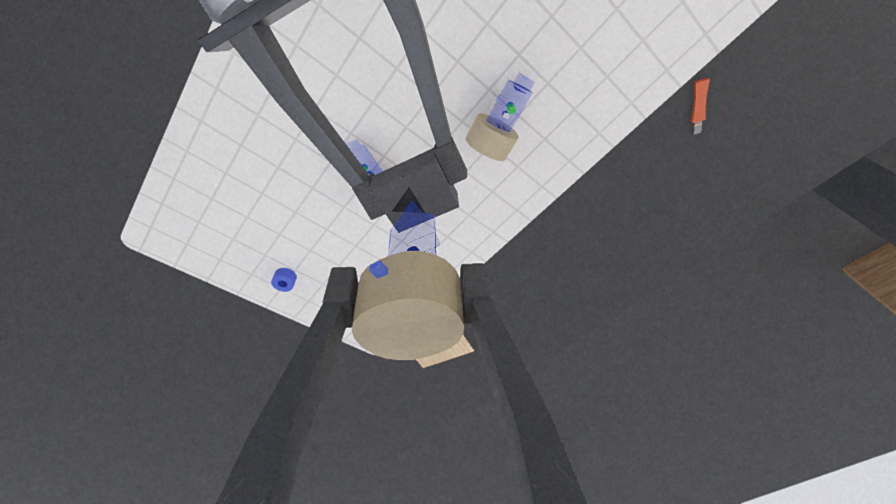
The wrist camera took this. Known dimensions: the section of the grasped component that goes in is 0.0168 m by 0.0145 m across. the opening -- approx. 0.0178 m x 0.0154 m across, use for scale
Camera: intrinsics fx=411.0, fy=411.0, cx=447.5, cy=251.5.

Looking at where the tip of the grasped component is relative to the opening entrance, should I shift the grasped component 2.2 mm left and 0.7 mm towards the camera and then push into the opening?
No. Swing the grasped component's tail end 5.8 degrees towards the camera, pivoting on its tip. Roll it 2.3 degrees clockwise, as seen from its tail end. Then make that move, and slide it straight in.
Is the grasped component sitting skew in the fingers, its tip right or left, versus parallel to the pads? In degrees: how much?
1.1 degrees right
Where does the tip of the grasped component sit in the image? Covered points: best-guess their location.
(412, 214)
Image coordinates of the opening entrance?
(408, 203)
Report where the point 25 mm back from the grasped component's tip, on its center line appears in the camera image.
(411, 249)
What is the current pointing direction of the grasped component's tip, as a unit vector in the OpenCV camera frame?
[-0.04, -0.71, 0.70]
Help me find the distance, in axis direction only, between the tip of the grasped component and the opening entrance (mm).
8.5
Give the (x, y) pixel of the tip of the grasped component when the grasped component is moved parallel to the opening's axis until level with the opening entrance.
(412, 205)
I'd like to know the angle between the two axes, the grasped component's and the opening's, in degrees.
5.8
